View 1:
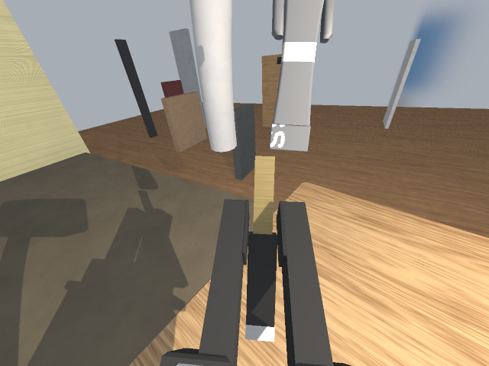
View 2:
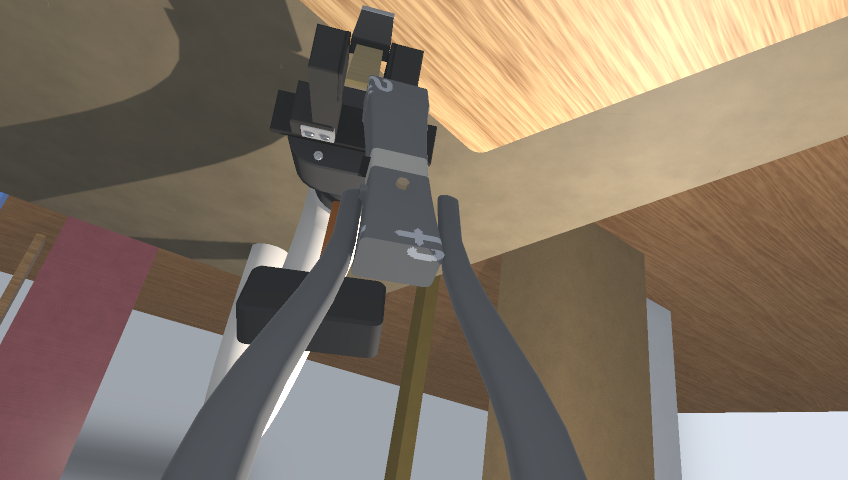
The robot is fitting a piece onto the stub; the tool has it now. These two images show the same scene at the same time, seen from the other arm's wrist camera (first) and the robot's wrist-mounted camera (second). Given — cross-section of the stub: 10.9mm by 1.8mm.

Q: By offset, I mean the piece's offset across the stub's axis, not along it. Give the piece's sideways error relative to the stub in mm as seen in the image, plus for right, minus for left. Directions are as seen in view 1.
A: +12 mm

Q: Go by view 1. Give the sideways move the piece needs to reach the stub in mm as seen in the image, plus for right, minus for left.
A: -12 mm

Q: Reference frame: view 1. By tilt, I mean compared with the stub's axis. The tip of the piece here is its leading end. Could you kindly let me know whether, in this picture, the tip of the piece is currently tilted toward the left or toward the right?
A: The tip is tilted toward the left.

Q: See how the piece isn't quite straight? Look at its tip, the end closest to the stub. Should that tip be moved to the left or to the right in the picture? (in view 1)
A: Right

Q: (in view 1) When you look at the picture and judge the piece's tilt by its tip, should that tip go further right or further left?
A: The tip should go further right.

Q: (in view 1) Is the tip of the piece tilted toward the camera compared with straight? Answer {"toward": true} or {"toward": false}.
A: {"toward": false}

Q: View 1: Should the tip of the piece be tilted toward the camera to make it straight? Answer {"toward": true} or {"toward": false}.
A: {"toward": true}
